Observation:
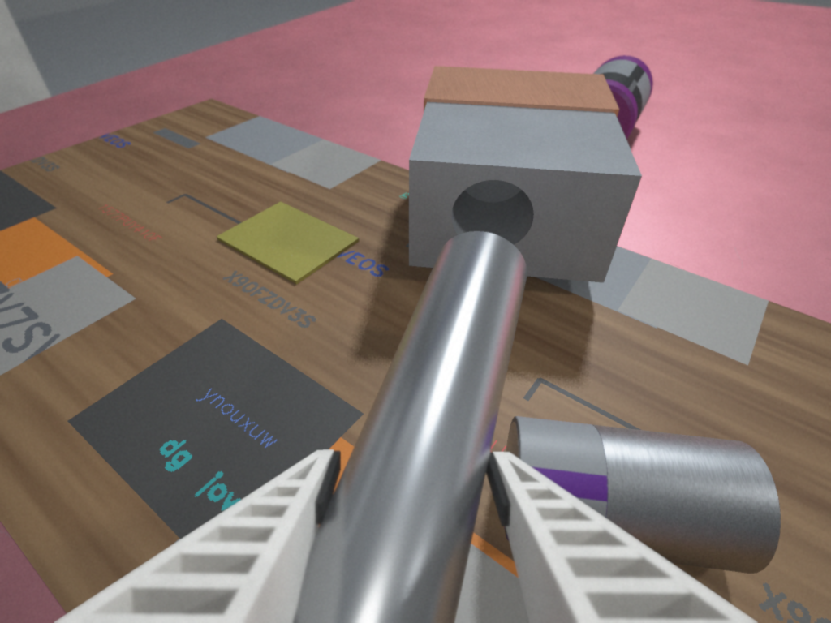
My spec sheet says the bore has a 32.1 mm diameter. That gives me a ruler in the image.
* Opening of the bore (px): (492, 217)
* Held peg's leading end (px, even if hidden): (482, 266)
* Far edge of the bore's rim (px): (490, 250)
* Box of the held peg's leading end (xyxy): [445, 233, 521, 295]
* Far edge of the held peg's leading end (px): (481, 295)
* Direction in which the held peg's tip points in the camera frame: [0.29, -0.66, 0.70]
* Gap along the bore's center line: 37.5 mm
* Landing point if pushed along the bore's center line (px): (485, 207)
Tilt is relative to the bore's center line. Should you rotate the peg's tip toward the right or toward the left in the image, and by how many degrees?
Toward the left, 9°
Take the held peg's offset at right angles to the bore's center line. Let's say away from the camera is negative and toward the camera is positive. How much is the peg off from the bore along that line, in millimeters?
+4.5 mm
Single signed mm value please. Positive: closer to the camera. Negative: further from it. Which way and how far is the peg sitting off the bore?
4.5
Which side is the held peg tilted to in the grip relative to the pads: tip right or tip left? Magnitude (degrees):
16 degrees right
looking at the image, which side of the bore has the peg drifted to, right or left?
left
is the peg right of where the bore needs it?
no
